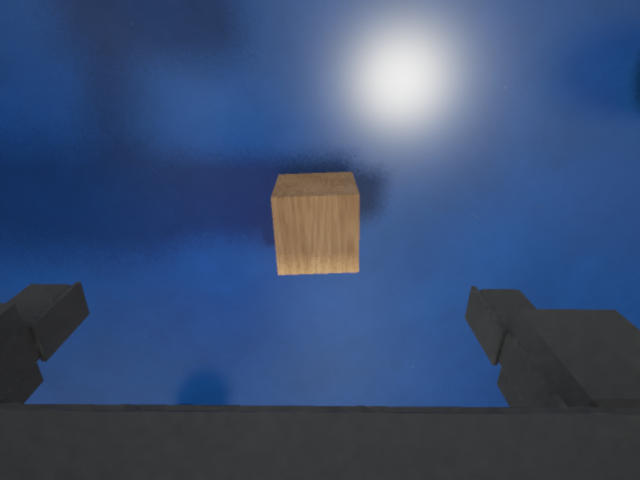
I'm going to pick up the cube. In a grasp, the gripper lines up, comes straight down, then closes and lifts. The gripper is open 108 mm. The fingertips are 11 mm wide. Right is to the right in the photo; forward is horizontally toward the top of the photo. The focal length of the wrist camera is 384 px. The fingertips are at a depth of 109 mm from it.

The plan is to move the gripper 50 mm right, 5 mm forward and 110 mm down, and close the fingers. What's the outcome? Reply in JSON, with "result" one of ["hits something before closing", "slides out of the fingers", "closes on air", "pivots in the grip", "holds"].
{"result": "hits something before closing"}

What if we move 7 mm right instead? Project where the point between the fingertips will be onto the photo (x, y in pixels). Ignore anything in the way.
(301, 299)

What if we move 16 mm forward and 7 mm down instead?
(278, 238)

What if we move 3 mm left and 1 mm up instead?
(268, 302)
